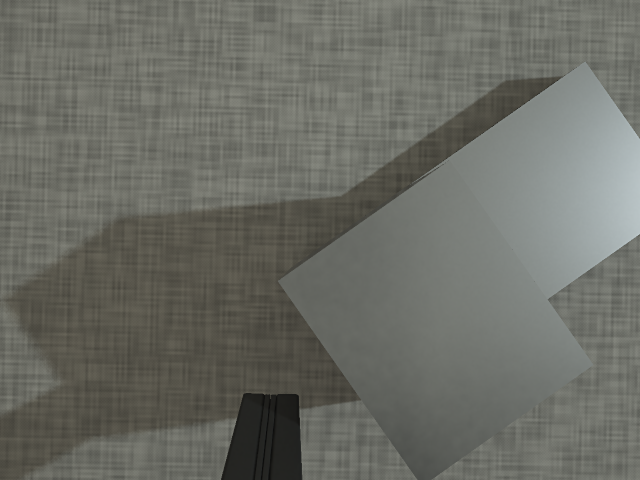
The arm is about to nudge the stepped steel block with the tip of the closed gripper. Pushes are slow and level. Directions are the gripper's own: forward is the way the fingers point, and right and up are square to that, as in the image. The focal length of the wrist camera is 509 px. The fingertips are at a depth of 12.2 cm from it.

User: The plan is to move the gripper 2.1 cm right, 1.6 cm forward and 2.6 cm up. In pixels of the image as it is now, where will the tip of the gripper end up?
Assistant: [360, 284]

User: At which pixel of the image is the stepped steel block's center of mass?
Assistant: [445, 274]

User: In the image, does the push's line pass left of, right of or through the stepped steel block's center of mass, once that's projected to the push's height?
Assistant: Left of it

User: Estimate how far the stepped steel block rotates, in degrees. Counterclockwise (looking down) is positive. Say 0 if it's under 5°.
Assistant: -13

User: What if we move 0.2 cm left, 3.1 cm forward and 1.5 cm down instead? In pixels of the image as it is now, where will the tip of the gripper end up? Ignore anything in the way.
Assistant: [276, 362]

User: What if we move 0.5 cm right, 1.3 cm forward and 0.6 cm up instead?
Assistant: [294, 353]
